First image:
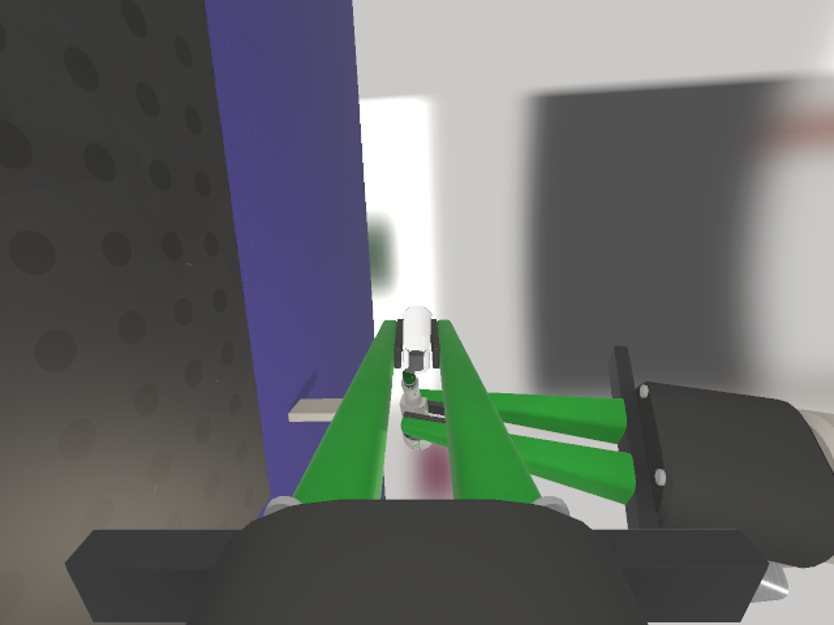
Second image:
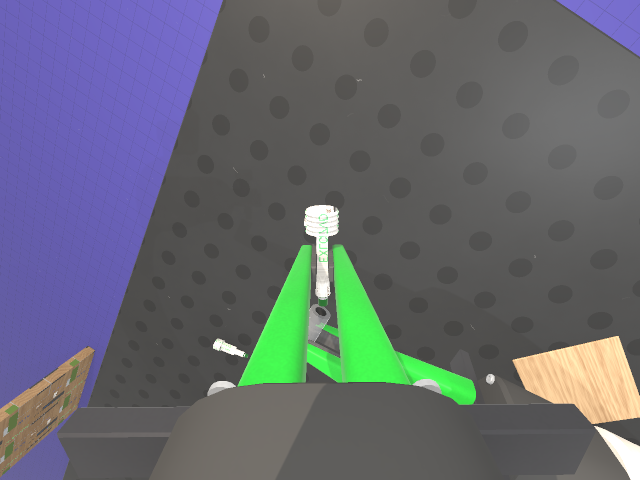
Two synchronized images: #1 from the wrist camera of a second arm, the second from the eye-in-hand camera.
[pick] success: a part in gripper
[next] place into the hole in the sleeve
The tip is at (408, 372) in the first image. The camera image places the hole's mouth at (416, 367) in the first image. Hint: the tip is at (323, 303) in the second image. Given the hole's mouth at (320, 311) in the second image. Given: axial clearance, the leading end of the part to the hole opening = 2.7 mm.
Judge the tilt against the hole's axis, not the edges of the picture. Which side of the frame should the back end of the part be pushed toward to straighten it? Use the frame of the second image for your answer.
Right
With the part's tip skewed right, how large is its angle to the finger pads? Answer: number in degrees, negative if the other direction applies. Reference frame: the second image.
0
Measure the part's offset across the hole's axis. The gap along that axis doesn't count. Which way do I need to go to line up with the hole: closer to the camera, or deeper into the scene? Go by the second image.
Closer to the camera.
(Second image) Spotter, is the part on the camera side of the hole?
No
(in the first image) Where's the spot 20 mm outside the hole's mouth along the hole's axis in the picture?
(414, 413)
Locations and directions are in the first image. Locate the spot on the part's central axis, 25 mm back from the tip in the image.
(414, 408)
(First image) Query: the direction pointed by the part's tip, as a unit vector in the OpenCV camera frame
[-0.09, -0.73, -0.68]
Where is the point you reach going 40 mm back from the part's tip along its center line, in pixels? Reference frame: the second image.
(322, 228)
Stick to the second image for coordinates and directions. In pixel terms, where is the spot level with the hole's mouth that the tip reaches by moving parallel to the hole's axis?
(320, 307)
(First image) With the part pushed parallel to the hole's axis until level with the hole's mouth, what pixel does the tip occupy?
(408, 366)
